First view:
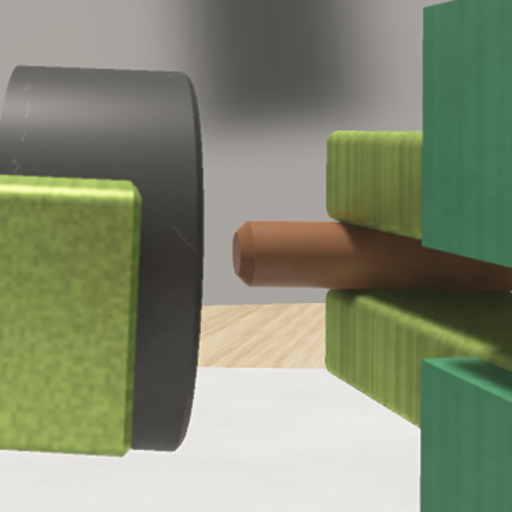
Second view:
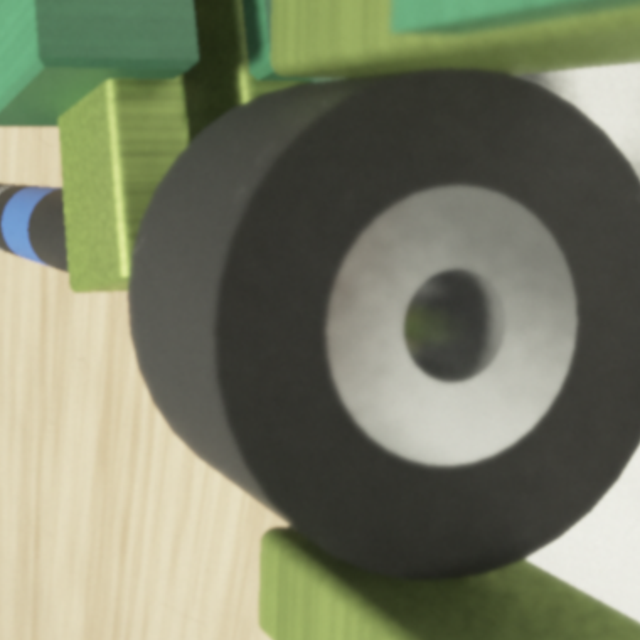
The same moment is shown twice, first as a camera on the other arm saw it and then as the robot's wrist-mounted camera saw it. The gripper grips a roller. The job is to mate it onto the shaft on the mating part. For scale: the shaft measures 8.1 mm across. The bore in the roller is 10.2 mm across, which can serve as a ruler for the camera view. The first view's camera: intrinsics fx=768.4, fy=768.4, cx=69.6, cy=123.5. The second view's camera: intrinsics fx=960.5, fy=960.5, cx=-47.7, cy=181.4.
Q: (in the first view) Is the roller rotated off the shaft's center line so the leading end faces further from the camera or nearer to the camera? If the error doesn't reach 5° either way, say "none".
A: none
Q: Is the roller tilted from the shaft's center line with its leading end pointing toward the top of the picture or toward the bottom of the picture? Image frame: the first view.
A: down
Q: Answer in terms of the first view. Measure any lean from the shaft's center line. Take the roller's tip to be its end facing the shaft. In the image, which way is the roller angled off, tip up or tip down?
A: Tip down
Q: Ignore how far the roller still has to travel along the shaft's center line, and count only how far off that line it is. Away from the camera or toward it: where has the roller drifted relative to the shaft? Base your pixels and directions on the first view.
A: Away from it
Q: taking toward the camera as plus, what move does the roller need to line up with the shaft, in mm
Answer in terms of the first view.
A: +1 mm
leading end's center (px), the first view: (179, 254)
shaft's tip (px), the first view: (236, 253)
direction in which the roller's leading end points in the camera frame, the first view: [1.00, 0.04, -0.04]
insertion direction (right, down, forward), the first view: [1.00, 0.01, -0.02]
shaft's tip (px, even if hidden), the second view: (284, 272)
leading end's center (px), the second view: (321, 290)
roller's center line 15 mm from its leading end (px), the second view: (411, 314)
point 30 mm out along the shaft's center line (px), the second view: (477, 310)
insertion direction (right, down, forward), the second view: [-0.21, -0.02, 0.98]
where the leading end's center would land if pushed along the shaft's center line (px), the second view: (287, 283)
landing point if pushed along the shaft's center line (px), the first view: (234, 255)
